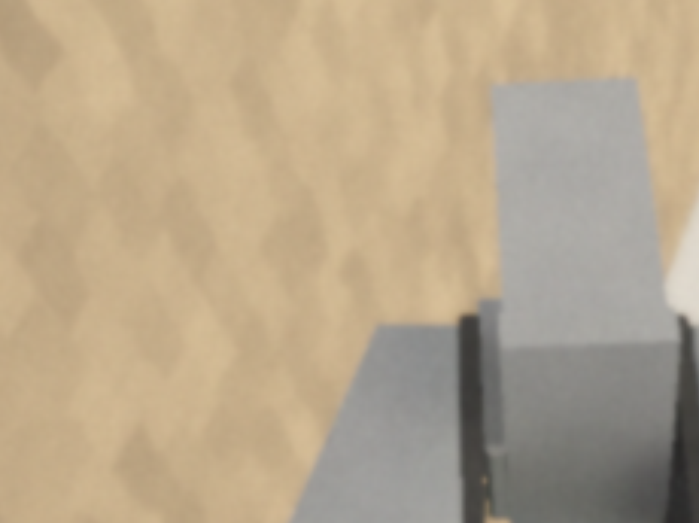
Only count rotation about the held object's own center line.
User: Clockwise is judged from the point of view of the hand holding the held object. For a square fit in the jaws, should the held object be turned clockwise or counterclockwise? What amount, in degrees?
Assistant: 4° clockwise
